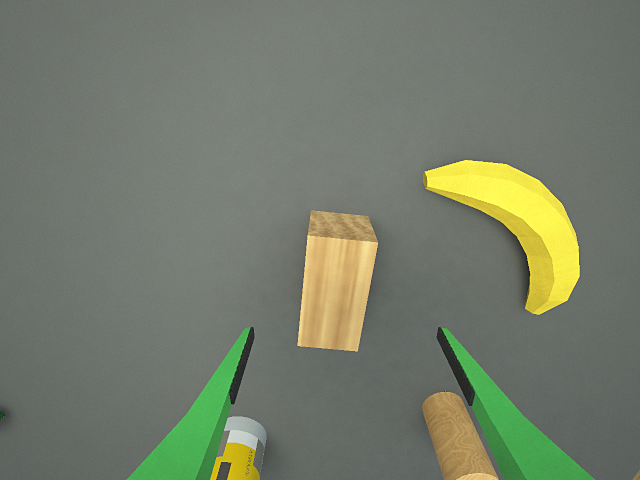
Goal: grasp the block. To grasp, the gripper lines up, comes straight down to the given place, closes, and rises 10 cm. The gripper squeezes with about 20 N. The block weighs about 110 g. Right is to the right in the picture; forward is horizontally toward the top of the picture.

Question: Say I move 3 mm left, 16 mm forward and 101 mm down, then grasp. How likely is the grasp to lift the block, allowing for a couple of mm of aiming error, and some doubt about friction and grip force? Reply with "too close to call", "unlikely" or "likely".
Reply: too close to call

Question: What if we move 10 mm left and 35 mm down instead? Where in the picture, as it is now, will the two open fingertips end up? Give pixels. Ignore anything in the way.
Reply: (248, 288) and (395, 288)

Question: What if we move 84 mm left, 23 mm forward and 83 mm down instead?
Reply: (147, 217) and (268, 216)

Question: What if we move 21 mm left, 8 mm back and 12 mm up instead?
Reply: (198, 365) and (391, 366)

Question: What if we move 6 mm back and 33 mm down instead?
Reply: (267, 300) and (415, 300)

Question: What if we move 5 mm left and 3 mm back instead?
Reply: (242, 337) and (423, 338)

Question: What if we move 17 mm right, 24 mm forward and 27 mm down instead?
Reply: (298, 254) and (462, 253)

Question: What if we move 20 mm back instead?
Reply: (257, 368) and (430, 368)

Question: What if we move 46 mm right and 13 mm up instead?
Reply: (364, 355) and (567, 356)
